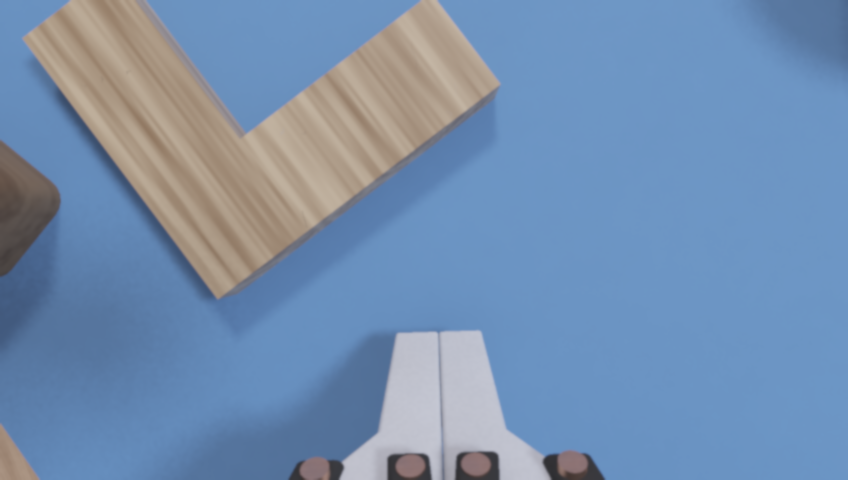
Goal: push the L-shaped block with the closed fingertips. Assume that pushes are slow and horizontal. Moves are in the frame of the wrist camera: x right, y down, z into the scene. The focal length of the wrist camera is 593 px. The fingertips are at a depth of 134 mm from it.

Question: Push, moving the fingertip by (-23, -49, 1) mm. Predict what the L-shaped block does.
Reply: It slides, and turns counterclockwise by about 15° (seen from above).

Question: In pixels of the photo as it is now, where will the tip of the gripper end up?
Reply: (336, 149)

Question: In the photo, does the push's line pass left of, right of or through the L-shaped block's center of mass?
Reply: Right of it
